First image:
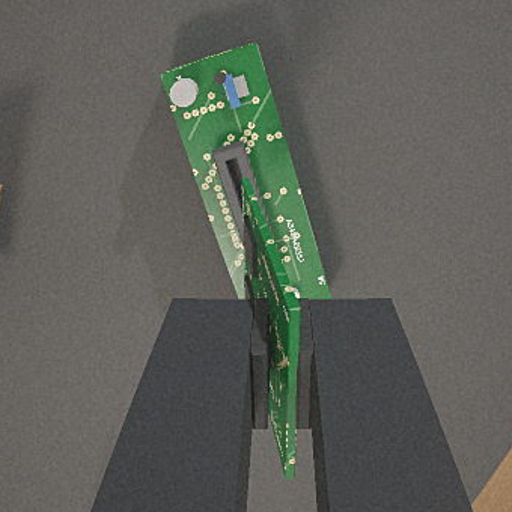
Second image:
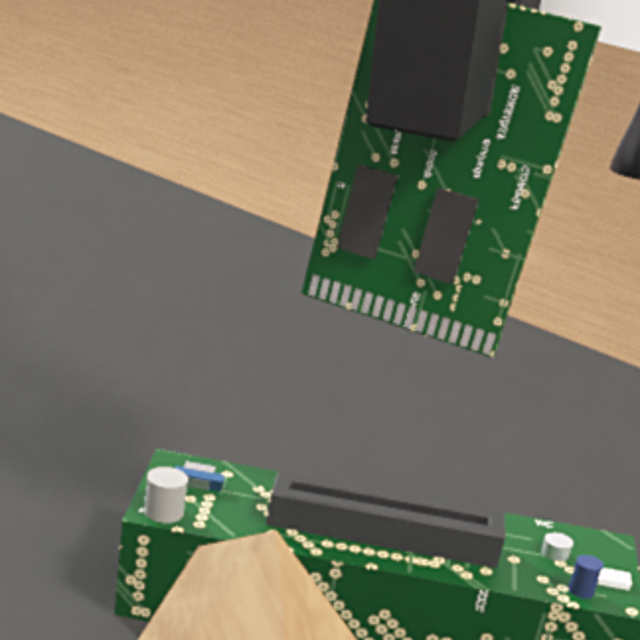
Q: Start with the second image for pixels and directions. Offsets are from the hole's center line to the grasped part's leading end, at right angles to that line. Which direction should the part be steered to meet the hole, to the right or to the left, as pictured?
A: It should be steered to the right.
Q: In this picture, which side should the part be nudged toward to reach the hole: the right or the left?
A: It should be nudged toward the right.
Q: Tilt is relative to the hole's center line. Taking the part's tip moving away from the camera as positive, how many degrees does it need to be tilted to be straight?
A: 5°
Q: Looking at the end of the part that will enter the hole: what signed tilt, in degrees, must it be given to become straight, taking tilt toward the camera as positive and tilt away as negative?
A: -5°
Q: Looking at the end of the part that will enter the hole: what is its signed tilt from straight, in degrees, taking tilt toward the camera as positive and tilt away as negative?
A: 5°
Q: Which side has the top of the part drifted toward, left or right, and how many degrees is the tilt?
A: Right, 5°
